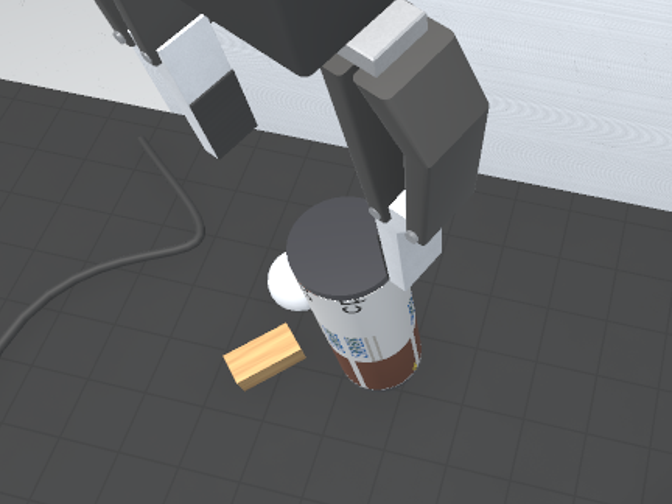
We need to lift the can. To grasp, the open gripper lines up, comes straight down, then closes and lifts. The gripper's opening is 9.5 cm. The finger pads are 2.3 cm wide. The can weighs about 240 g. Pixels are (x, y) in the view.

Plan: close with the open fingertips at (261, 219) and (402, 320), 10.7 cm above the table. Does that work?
Yes.
